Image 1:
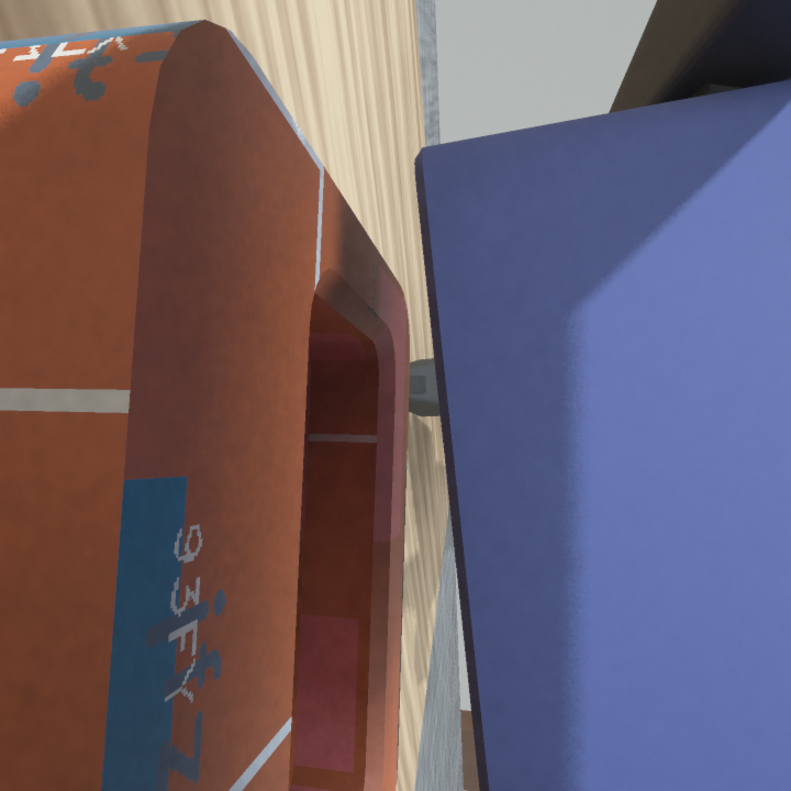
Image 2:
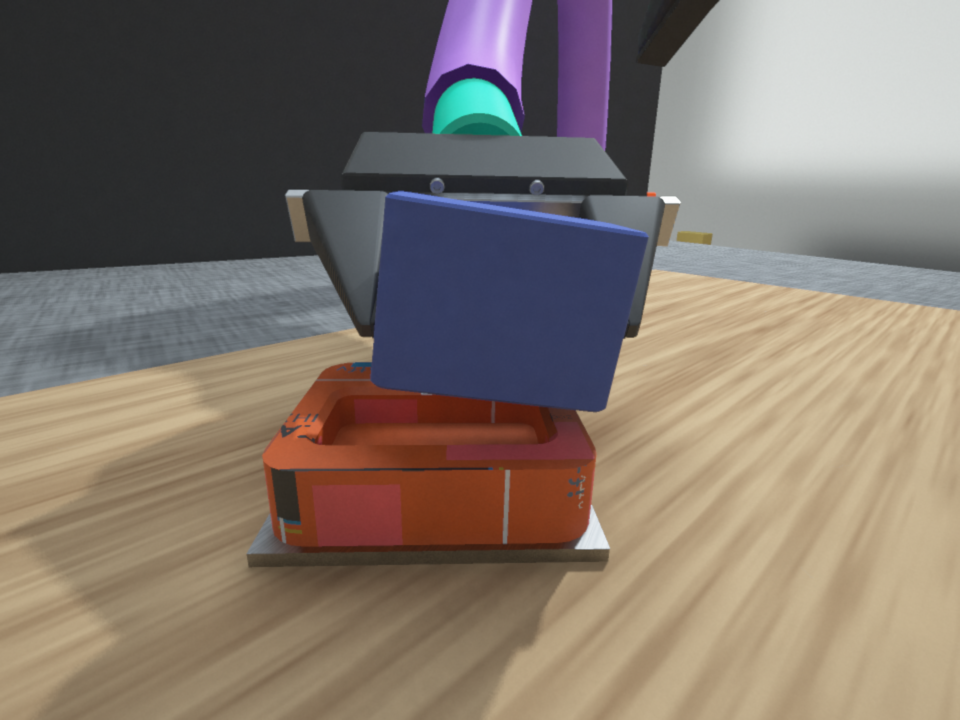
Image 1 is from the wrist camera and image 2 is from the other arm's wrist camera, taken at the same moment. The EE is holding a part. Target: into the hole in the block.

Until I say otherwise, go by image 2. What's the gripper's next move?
Tilt the part's rear end 7 deg left, pivoting on its leading end. Shift the part 14.3 mm left and 1.0 mm to the far side. Then push it straight in.
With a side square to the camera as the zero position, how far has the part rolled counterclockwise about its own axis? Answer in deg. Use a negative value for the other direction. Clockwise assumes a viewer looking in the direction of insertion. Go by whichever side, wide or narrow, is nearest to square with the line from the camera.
7
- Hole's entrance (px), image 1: (355, 598)
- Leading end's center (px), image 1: (460, 469)
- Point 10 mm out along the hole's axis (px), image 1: (448, 606)
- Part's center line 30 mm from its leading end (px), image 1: (759, 441)
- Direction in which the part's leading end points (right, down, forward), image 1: [-0.98, 0.11, 0.17]
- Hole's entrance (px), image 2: (435, 411)
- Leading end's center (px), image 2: (487, 377)
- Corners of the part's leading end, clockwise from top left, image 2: (387, 346), (576, 369), (605, 413), (371, 387)
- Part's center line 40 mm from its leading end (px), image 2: (511, 229)
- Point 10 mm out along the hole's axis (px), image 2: (435, 378)
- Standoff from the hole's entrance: 10.9 mm
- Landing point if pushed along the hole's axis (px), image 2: (486, 413)
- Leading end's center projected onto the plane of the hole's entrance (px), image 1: (362, 465)
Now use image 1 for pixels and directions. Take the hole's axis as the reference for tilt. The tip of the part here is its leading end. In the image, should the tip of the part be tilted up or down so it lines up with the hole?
up
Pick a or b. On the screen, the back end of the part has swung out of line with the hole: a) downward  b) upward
b
